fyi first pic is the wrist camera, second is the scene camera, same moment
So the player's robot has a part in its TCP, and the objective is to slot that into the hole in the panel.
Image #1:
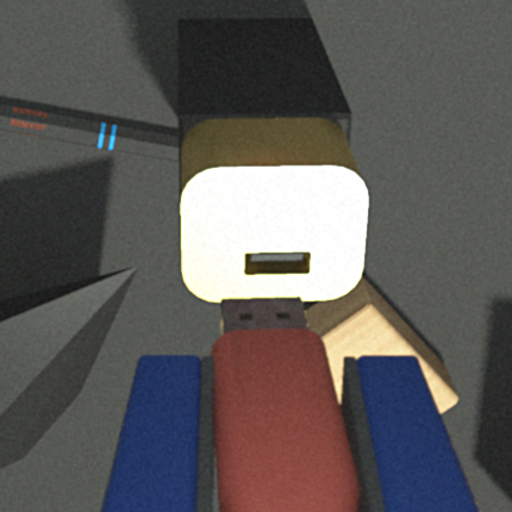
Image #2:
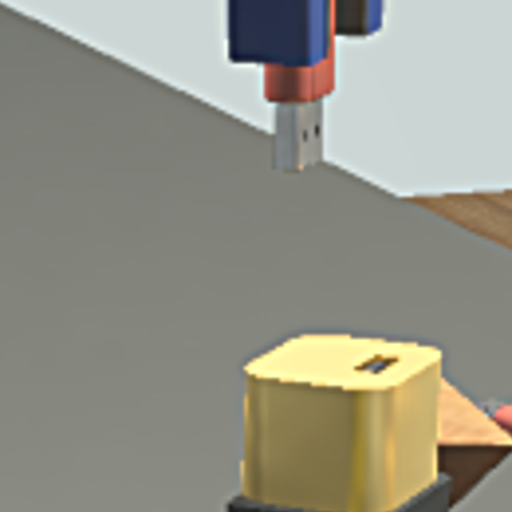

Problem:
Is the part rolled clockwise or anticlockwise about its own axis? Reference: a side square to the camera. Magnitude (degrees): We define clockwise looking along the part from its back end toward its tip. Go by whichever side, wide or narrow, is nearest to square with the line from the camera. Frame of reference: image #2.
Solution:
22 deg clockwise
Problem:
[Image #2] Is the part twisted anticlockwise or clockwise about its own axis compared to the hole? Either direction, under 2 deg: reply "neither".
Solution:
neither
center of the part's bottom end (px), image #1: (260, 308)
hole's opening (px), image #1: (277, 263)
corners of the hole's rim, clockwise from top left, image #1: (243, 251), (312, 250), (310, 274), (243, 276)
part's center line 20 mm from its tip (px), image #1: (273, 390)
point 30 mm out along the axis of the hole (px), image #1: (294, 359)
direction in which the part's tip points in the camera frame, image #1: [-0.05, -0.43, 0.90]
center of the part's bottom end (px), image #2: (298, 164)
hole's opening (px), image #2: (377, 364)
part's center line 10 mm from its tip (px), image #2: (298, 108)
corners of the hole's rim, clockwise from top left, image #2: (349, 370), (375, 354), (404, 357), (378, 373)
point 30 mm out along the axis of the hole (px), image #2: (383, 198)
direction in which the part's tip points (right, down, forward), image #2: [0.04, 0.96, 0.27]
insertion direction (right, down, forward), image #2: [0.02, 0.96, 0.29]
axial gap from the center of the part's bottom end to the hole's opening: 0.0358 m
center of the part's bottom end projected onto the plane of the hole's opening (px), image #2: (291, 362)
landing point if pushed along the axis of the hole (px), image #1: (245, 198)
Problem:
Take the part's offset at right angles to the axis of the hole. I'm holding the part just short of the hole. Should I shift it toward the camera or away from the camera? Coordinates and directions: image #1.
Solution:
I should shift it away from the camera.
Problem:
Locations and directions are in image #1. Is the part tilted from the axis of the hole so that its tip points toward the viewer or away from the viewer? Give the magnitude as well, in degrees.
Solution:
1 deg away
